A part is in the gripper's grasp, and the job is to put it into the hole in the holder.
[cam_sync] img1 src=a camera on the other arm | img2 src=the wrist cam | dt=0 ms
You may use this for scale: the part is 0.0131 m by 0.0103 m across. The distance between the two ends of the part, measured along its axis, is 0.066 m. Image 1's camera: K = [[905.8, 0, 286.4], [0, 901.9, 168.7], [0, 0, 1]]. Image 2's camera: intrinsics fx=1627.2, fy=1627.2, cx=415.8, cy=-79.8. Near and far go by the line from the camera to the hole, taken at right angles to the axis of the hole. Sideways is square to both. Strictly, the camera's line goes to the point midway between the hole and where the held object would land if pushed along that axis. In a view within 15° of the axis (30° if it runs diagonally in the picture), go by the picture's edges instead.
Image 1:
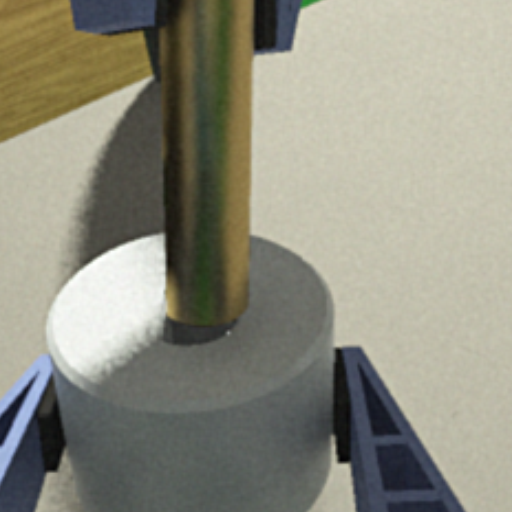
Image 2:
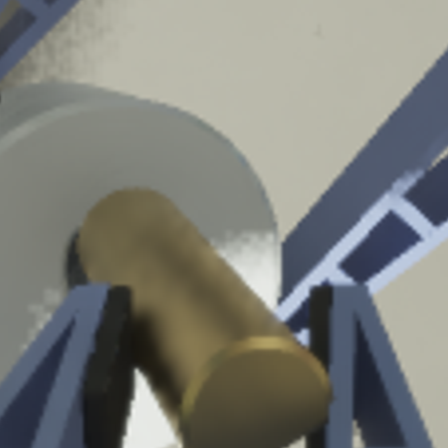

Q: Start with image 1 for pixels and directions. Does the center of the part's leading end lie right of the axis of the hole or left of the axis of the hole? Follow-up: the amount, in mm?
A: Right, 2 mm
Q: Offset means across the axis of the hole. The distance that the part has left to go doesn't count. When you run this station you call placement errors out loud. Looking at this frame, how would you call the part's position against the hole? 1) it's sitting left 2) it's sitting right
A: 2
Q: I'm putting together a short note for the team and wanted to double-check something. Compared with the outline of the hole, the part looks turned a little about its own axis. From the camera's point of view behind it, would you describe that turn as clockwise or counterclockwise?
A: Clockwise
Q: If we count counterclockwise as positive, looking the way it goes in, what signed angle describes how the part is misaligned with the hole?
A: -21°
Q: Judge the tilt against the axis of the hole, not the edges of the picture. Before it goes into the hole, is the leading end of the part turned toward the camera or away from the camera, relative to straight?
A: toward
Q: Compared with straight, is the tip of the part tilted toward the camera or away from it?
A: The tip is tilted 7° toward the camera.
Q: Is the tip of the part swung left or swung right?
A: It's swung left.
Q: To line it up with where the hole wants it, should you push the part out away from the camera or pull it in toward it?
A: Push out
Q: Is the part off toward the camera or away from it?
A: toward
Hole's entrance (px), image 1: (192, 312)
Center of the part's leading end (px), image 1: (205, 306)
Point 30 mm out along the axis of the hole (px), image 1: (177, 140)
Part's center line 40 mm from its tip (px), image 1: (203, 45)
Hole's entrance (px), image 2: (123, 265)
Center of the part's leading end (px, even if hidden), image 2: (132, 240)
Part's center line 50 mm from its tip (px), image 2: (219, 361)
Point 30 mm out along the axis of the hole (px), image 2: (201, 313)
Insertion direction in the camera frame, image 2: [-0.44, 0.02, 0.90]
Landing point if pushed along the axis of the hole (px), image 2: (124, 236)
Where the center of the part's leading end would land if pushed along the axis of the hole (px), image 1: (206, 323)
